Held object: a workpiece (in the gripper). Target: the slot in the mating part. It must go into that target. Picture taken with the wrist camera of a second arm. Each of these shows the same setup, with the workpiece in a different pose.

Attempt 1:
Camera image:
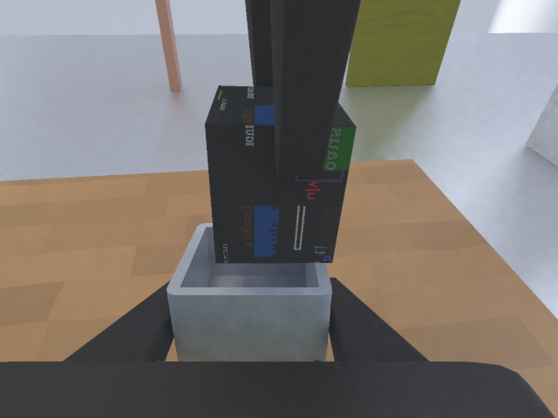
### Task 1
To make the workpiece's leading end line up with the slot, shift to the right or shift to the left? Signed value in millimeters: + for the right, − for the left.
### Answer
-6.7

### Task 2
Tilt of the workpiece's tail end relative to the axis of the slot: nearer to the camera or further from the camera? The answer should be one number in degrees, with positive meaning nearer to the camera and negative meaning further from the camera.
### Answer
10.3

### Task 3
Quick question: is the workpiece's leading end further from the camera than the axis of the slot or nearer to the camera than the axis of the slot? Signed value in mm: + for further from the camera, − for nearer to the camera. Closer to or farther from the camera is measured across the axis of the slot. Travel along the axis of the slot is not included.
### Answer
0.5

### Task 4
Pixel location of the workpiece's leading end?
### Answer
(272, 229)

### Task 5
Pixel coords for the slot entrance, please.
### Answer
(253, 252)

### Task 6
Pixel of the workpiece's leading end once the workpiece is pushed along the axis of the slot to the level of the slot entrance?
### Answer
(272, 251)

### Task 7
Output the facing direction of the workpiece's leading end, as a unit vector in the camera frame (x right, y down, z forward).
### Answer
[-0.04, 0.83, 0.56]

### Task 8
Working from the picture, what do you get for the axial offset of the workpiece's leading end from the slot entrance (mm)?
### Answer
8.9 mm

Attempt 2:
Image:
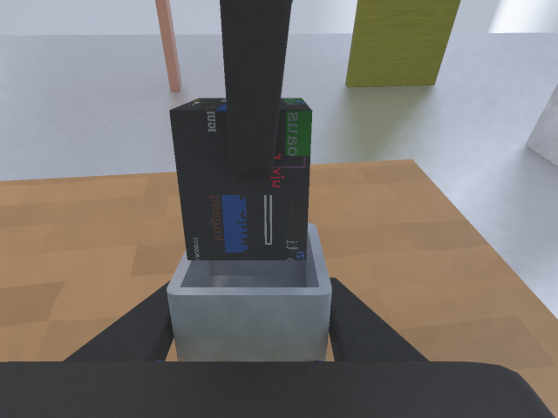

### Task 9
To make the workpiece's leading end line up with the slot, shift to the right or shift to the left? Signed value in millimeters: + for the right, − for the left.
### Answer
0.8

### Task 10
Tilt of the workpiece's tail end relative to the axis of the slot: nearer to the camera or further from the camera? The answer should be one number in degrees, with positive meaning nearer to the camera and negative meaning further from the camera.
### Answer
-0.1

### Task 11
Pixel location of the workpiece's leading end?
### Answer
(250, 233)

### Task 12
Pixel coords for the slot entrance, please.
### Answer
(253, 252)

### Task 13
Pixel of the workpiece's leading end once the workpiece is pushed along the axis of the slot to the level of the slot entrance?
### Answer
(251, 252)

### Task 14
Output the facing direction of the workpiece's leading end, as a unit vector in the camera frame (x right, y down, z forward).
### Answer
[0.00, 0.92, 0.40]

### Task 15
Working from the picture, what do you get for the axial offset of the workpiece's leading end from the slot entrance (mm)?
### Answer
7.5 mm

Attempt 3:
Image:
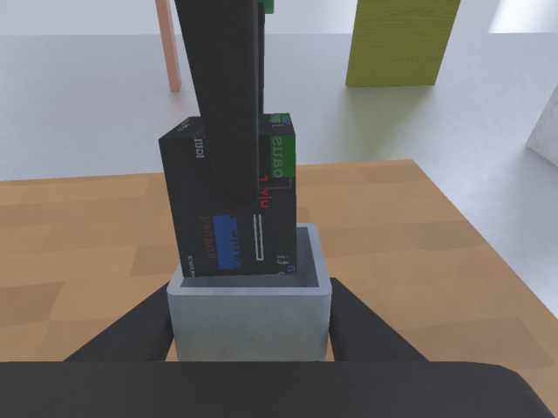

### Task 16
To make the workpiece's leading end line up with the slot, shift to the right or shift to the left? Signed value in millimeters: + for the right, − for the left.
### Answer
3.3

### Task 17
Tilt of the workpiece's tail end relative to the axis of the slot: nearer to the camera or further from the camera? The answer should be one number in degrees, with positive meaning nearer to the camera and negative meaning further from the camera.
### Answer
1.3

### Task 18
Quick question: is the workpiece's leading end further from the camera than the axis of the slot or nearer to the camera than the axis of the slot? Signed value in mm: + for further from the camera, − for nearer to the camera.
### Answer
2.2

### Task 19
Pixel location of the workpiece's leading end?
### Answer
(244, 246)

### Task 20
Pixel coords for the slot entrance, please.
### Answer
(253, 252)

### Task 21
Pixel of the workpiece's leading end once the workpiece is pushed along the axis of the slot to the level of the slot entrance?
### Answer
(244, 249)

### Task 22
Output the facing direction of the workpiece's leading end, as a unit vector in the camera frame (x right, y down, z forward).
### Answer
[0.03, 0.91, 0.42]

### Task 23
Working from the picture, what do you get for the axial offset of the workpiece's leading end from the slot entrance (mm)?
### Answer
1.2 mm

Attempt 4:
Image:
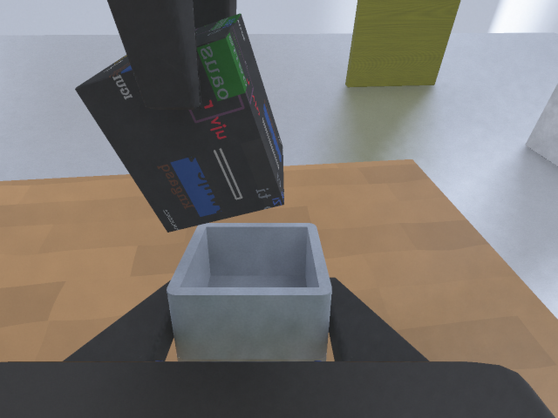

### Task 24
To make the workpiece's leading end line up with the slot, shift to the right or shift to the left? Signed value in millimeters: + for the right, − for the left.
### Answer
6.7

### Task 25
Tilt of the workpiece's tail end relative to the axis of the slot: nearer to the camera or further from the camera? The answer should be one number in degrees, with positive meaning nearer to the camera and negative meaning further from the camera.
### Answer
11.8

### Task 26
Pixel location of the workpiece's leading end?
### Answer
(231, 185)

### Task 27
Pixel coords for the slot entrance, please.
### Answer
(253, 252)

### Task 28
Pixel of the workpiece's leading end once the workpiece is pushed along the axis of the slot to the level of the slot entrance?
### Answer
(234, 252)

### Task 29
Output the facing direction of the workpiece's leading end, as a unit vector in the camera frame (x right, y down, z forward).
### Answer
[0.29, 0.76, 0.58]

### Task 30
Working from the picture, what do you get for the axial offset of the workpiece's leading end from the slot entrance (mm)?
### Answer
25.5 mm

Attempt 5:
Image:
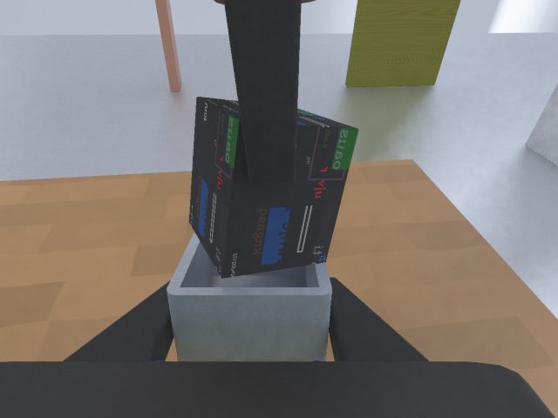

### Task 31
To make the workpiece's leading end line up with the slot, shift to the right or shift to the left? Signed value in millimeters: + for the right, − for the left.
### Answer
-0.2

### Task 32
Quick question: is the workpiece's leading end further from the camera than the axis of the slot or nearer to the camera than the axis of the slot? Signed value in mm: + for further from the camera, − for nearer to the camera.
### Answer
-2.9

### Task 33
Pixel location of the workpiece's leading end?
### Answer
(254, 241)

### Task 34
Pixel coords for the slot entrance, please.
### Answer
(253, 252)

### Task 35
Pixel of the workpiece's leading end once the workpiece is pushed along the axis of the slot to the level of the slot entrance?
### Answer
(254, 256)

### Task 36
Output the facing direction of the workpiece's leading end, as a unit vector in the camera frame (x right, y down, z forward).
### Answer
[-0.15, 0.91, 0.39]

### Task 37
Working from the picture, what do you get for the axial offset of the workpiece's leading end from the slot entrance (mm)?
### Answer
5.8 mm
